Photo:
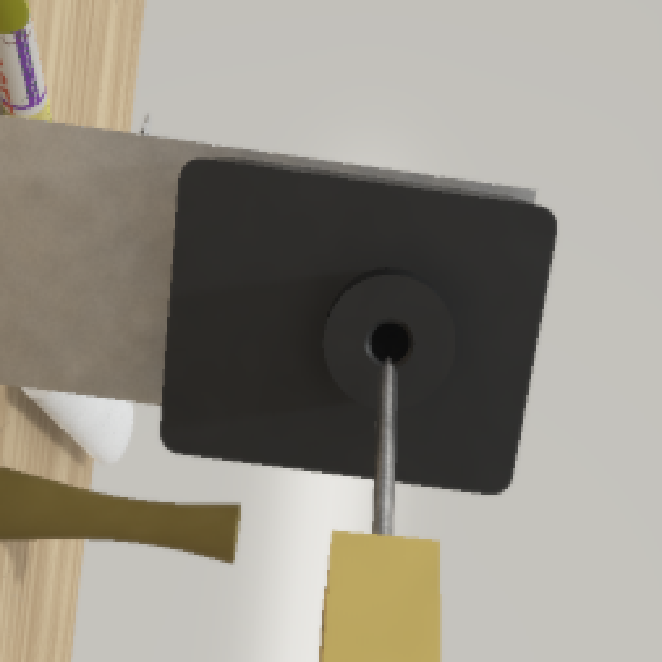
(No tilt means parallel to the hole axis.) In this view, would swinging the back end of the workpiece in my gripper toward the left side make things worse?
Yes

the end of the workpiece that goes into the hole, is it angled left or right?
right

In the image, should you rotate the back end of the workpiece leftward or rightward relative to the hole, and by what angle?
Rightward, 2°

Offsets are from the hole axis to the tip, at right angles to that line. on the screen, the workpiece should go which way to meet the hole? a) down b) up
b

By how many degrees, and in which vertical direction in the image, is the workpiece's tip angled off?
29° up

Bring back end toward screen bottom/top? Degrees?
Toward screen top, 29°

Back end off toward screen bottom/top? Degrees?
Toward screen bottom, 29°
